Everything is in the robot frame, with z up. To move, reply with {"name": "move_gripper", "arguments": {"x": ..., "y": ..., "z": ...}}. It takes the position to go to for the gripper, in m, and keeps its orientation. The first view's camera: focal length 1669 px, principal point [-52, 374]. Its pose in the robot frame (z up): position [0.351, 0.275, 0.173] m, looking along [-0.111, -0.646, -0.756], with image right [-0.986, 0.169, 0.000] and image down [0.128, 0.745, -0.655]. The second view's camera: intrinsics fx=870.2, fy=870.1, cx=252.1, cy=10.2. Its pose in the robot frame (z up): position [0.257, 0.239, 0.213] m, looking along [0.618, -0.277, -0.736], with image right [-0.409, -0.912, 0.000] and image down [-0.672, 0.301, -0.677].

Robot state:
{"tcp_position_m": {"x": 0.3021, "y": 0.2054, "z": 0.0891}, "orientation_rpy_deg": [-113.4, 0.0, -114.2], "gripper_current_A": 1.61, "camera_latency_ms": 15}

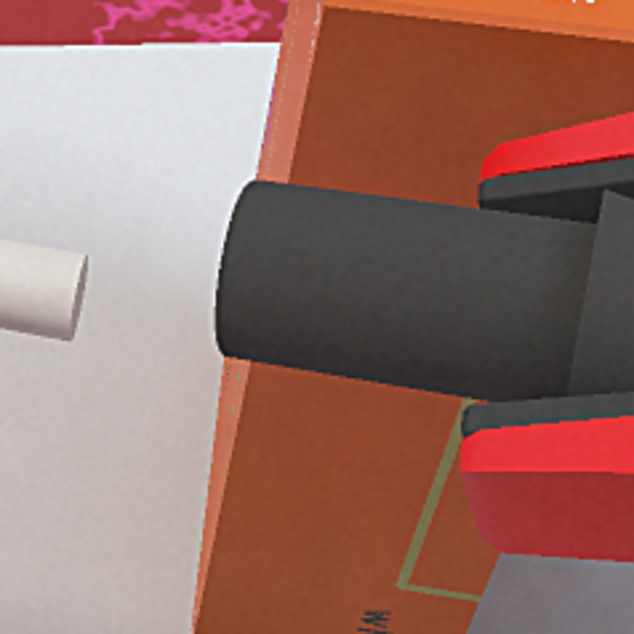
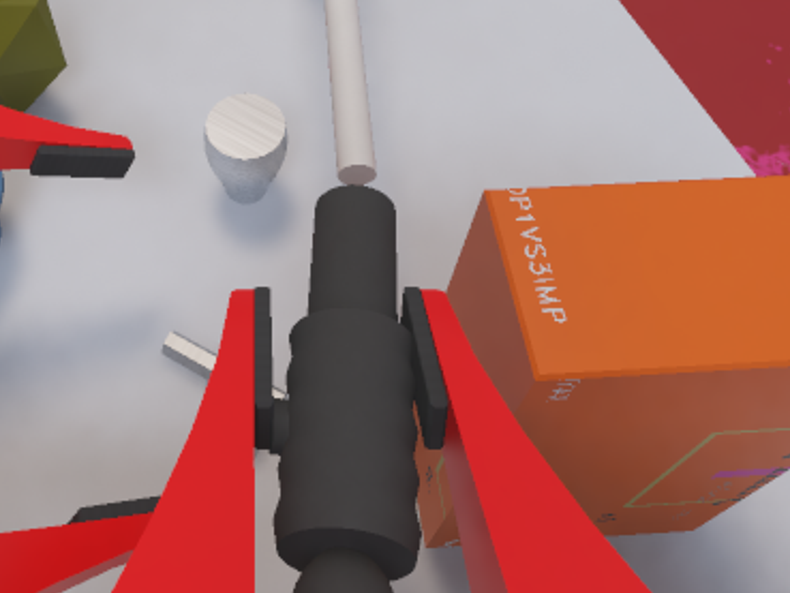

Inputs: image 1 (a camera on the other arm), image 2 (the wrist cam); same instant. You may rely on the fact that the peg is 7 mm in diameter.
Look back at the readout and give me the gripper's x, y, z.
{"x": 0.3021, "y": 0.2054, "z": 0.0891}
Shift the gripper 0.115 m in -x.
{"name": "move_gripper", "arguments": {"x": 0.1871, "y": 0.2054, "z": 0.0891}}
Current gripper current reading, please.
1.61 A
